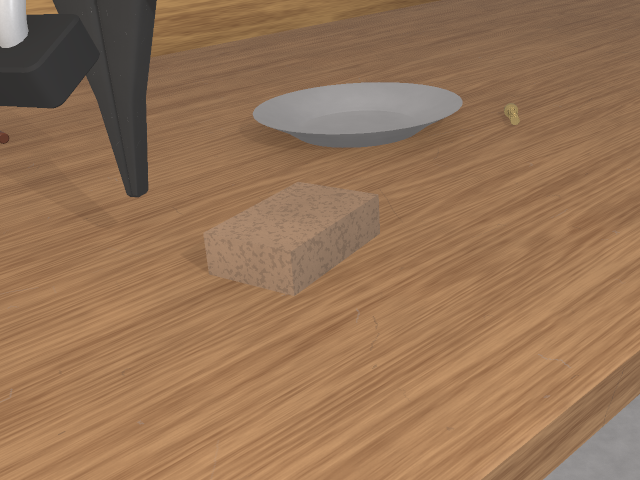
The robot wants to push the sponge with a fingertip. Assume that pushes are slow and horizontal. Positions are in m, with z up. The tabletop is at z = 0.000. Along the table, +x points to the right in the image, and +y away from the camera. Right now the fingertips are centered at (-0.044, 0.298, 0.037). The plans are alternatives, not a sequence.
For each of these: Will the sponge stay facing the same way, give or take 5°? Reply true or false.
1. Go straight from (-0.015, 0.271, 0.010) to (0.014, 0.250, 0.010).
false
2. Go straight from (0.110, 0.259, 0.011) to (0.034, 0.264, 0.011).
false
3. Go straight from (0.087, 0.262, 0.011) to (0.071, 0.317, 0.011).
false
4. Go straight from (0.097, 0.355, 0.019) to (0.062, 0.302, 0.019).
true
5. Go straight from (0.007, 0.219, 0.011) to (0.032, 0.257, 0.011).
true
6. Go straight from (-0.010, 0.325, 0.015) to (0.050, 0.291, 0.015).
false
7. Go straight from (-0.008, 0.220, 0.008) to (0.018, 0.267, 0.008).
false
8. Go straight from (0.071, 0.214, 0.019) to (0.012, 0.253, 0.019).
false
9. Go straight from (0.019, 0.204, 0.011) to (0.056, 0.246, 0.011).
false
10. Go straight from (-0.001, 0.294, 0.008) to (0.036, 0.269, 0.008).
false
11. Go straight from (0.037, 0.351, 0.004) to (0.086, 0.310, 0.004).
false
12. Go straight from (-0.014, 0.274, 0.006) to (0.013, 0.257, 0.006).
false
